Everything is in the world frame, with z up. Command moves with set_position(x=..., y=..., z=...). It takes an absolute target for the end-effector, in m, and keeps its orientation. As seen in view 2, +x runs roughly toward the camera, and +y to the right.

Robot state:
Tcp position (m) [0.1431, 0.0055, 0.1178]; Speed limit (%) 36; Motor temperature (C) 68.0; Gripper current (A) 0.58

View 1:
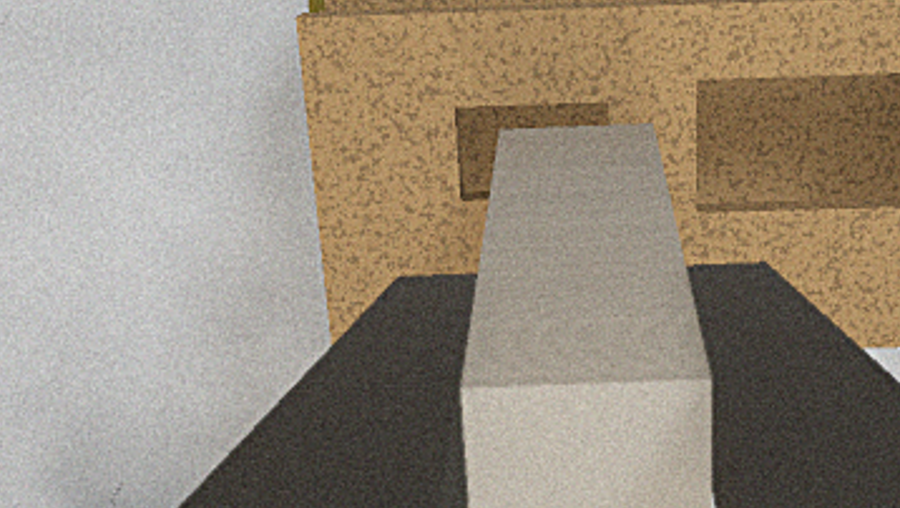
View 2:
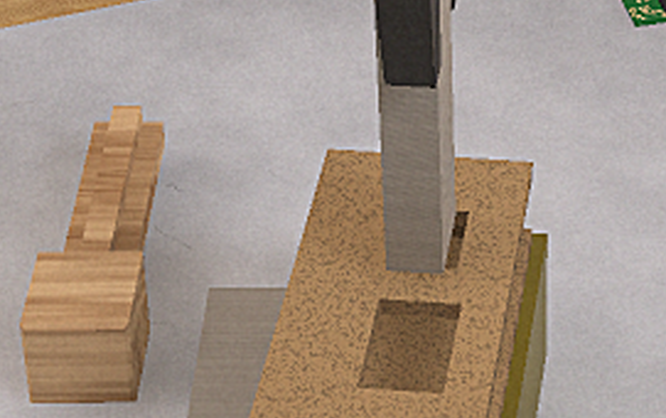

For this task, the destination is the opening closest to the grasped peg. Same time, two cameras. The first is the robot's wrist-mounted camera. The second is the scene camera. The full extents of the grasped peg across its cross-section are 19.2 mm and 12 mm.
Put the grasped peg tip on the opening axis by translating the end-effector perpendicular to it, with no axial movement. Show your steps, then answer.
Now at [0.1431, 0.0055, 0.1178]
Move by [-0.0058, 0.0019, 0.0000]
x: 0.1431 - 0.0058 = 0.1373
y: 0.0055 + 0.0019 = 0.0074
z: 0.1178 + 0.0000 = 0.1178
=> set_position(x=0.1373, y=0.0074, z=0.1178)
